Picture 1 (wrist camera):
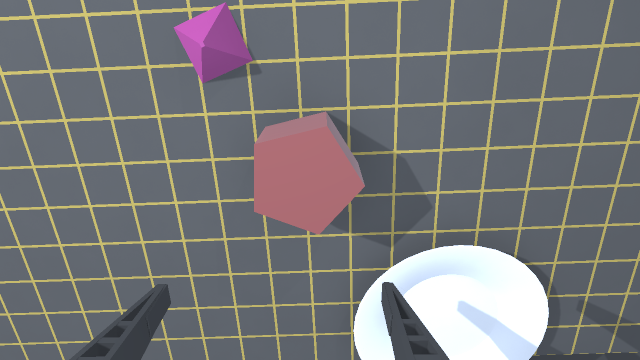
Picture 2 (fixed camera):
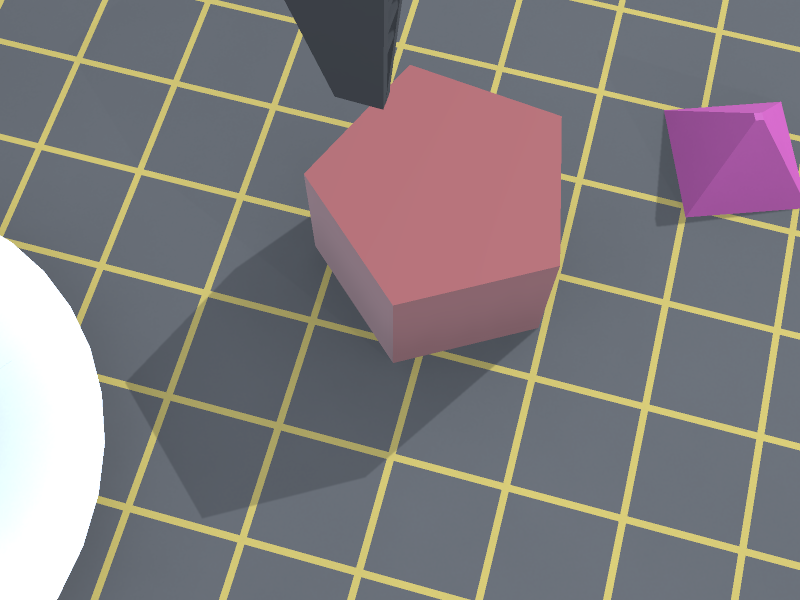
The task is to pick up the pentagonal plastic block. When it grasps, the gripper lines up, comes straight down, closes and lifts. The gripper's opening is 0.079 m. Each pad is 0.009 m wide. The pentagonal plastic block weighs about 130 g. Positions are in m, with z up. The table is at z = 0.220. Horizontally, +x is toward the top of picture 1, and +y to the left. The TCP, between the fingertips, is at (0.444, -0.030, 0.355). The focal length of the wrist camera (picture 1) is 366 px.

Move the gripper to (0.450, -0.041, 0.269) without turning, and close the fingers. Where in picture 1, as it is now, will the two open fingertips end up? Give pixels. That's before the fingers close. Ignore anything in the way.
(243, 190) and (378, 189)

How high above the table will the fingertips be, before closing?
0.049 m

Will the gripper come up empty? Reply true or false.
true

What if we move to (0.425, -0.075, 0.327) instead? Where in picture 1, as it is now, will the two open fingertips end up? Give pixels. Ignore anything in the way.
(295, 287) and (467, 286)

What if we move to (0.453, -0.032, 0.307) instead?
(209, 213) and (371, 212)

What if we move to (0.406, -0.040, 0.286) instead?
(242, 270) and (377, 269)

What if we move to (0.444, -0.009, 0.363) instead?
(100, 308) and (324, 306)

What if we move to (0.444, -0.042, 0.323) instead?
(222, 248) and (397, 247)

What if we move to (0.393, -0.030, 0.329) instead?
(205, 345) and (367, 344)

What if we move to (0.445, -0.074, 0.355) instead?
(286, 292) and (499, 291)

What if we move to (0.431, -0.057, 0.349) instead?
(247, 310) and (444, 309)
